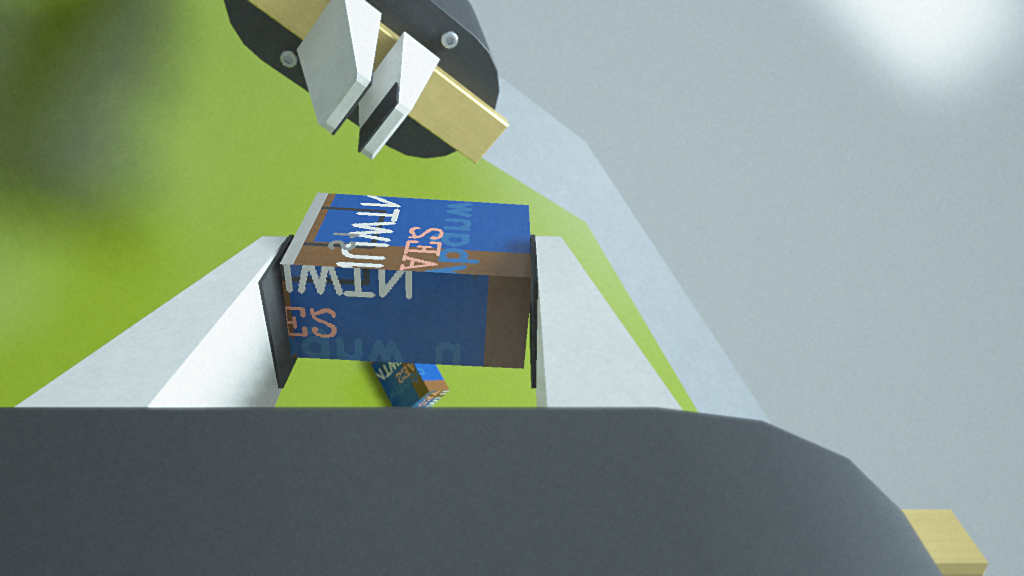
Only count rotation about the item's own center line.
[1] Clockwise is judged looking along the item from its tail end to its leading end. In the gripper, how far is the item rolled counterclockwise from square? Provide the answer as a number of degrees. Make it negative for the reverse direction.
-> -4

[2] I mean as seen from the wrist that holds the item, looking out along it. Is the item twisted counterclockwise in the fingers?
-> No

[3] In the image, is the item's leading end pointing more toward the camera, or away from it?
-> Away

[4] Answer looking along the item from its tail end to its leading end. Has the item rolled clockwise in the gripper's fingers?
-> Yes

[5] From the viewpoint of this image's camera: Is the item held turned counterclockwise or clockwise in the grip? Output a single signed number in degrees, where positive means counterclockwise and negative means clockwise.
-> -4
